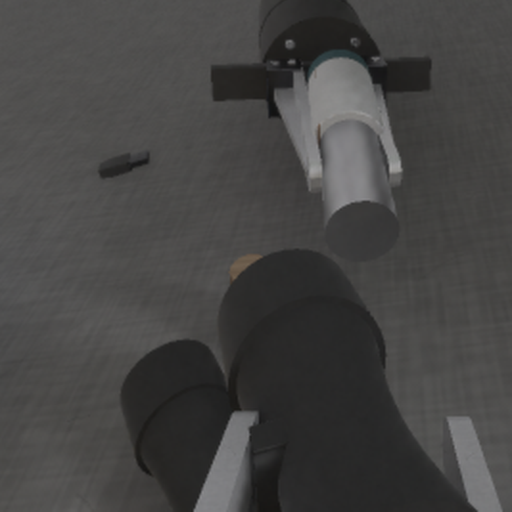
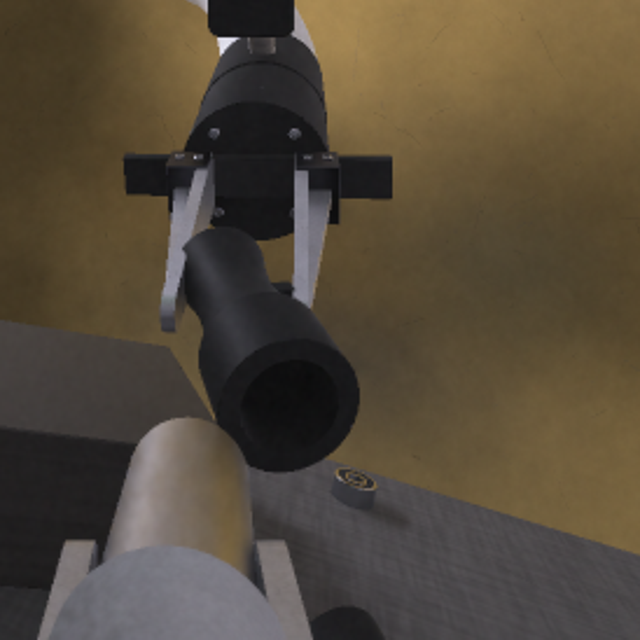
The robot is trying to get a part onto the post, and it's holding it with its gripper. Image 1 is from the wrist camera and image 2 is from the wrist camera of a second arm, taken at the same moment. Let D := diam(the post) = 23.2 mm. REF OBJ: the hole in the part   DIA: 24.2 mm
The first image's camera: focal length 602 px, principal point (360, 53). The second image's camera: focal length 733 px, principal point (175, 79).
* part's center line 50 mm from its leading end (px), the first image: (346, 464)
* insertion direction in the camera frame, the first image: [-0.10, -0.38, 0.92]
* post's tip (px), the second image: (188, 480)

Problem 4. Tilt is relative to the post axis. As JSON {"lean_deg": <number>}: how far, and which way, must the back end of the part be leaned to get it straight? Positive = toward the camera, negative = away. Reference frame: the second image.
{"lean_deg": -16.1}
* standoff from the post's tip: 33.6 mm
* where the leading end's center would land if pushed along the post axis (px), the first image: (289, 228)

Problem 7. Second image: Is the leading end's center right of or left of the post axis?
right

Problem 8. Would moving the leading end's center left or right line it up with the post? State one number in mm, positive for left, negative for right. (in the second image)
22.5
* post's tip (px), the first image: (362, 232)
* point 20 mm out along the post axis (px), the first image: (369, 278)
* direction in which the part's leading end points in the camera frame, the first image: [-0.32, -0.11, 0.94]

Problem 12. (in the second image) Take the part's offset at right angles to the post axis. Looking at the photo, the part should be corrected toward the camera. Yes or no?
No

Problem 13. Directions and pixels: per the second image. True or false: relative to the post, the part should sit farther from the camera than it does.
True
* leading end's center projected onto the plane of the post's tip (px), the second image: (306, 470)
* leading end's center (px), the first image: (287, 314)
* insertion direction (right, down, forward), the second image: [-0.06, -0.09, -0.99]

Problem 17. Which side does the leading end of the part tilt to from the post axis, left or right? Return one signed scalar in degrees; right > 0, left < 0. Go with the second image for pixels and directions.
11.7

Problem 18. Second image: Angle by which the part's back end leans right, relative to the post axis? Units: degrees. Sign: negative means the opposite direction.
-11.7
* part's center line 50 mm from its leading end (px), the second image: (238, 306)
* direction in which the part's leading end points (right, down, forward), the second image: [0.16, 0.17, -0.97]
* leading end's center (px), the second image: (290, 407)

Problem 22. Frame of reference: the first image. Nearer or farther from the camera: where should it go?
farther

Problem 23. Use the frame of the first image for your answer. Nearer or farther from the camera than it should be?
nearer
